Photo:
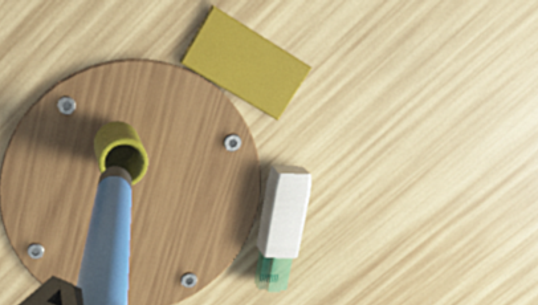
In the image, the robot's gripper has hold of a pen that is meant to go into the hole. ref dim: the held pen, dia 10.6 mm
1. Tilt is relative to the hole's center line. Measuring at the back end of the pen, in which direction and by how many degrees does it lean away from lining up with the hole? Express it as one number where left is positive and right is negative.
+5°
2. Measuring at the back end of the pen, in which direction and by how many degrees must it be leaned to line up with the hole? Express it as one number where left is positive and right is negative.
-5°
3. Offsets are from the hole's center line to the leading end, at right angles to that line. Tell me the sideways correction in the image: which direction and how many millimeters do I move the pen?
Right, 4.4 mm
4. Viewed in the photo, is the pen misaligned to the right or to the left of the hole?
Left
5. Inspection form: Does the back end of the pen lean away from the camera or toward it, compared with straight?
The back end leans 6° toward the camera.
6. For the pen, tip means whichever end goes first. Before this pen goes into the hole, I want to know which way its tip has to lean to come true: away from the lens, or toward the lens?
Toward the lens
